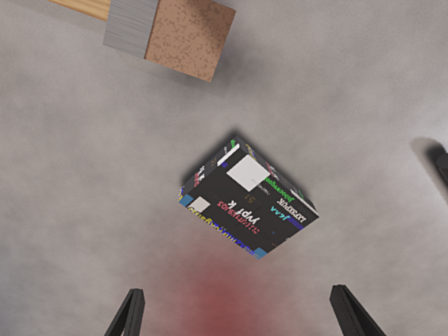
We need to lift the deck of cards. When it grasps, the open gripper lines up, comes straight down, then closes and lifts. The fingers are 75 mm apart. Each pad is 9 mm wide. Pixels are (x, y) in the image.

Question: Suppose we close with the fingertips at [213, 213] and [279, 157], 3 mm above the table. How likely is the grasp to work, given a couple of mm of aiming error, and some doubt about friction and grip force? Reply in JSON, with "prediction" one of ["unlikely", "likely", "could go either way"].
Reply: {"prediction": "could go either way"}
